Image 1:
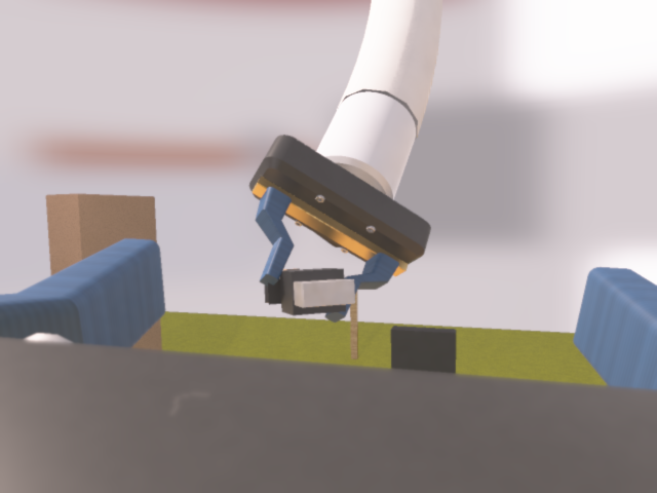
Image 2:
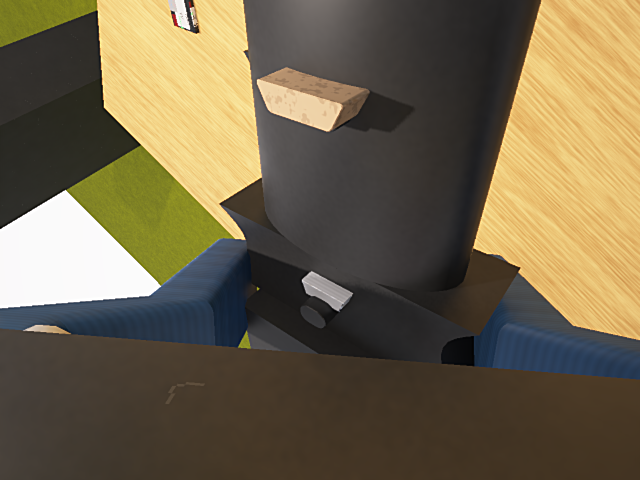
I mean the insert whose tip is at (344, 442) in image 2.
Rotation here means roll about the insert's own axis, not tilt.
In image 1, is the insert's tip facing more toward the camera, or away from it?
Toward
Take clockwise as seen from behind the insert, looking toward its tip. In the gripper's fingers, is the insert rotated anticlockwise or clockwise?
Clockwise
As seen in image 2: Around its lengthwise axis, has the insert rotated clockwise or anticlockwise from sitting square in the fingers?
Clockwise
